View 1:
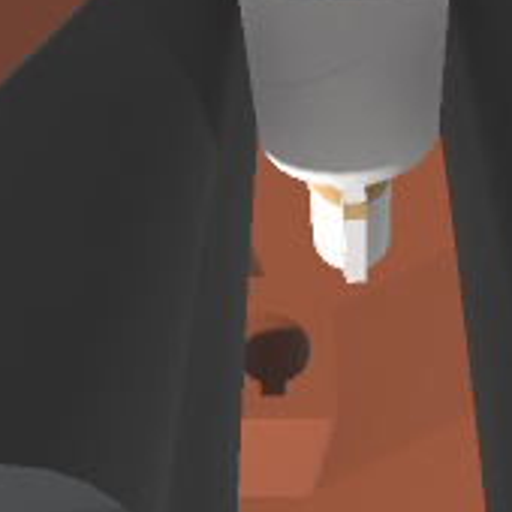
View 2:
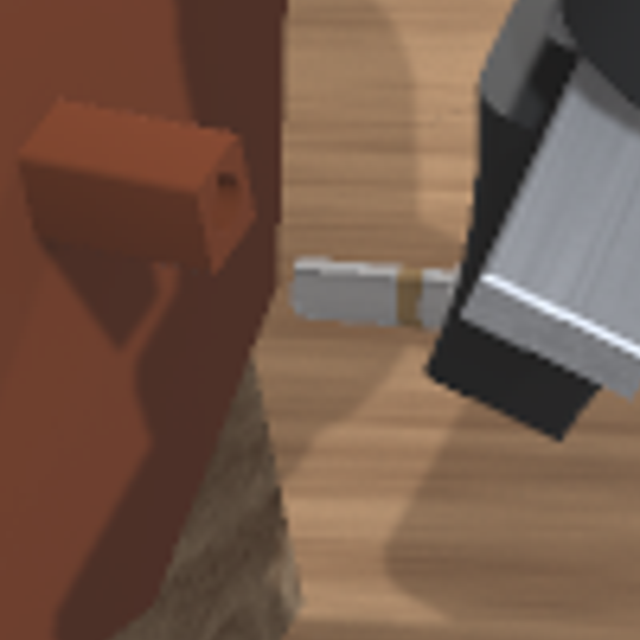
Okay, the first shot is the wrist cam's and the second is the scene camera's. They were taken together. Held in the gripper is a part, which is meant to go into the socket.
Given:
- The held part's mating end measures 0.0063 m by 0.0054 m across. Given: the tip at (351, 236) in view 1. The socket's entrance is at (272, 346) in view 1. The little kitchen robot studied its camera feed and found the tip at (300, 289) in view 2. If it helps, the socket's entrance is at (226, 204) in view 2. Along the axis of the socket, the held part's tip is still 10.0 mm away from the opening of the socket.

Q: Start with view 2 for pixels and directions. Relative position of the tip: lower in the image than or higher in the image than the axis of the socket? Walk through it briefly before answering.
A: Tip at (300, 289), socket at (226, 204)
Gap along the axis ≈ 10.0 mm
Pushed straight in, it lands at (209, 271)
Its miss has a component of 69.0 px down in the image
Scale that way ≈ 10.27 px/mm
Offset = 69.0 / 10.27 = 6.7 mm
Final answer: Lower
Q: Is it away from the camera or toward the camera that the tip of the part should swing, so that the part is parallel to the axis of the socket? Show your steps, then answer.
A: If it were straight, the part would be seen about 66° from end-on
It's seen about 69° from end-on
Its tail end leans 69 - 66 = 3° away from the camera, so its tip points toward the camera
Final answer: Away
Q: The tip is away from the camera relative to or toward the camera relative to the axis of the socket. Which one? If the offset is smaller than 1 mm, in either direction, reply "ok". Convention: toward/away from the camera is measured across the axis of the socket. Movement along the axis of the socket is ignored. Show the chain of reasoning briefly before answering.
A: View 2: tip at (300, 289), socket at (226, 204)
View 1: tip at (351, 236), socket at (272, 346)
Let g be the gap along the axis, d the offset away from view 2's camera, and s the offset downward in view 2
s ≈ 6.7 mm
In view 2 it looks 8.8 mm out along the axis: 0.9 g + 0.43 d = 8.8
In view 1 it looks 4.4 mm across the axis (right is positive): -0.82 d + 0.58 s = 4.4
Solving: g = 10.1 mm, d = -0.6 mm
Final answer: ok
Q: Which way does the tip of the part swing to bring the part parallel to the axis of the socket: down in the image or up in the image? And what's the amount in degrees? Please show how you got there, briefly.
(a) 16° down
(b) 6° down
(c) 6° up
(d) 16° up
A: Tip at (300, 289)
10 mm back along its center line: (397, 298)
If it were straight, that would be at (393, 308)
The difference has a component of 10.6 px up in the image
At about 10.43 px/mm, that's 10.6 / 10.43 = 1.0 mm
Its tail end leans asin(1.0 / 10) = 6° that way, so its tip points down in the image
Final answer: c
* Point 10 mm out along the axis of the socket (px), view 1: (280, 292)
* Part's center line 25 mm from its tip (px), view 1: (346, 58)
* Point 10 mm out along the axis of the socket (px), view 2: (317, 222)
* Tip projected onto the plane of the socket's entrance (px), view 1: (338, 292)
